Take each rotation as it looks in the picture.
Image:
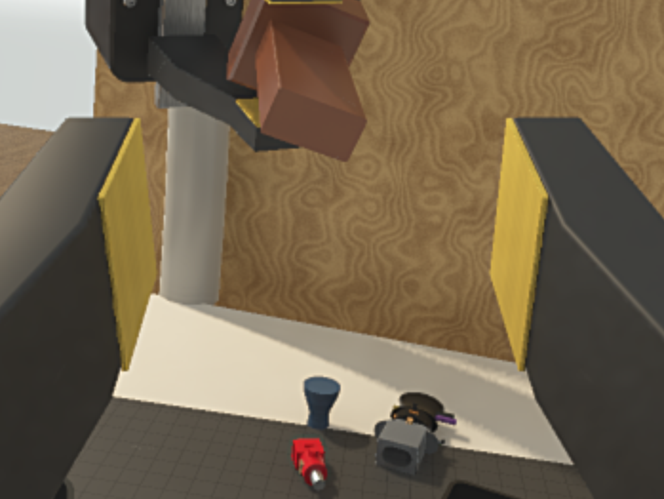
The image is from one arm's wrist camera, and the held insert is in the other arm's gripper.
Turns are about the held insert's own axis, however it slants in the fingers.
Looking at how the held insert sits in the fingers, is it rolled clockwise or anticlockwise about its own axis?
Clockwise
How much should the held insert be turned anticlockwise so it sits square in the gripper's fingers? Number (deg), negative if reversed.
16
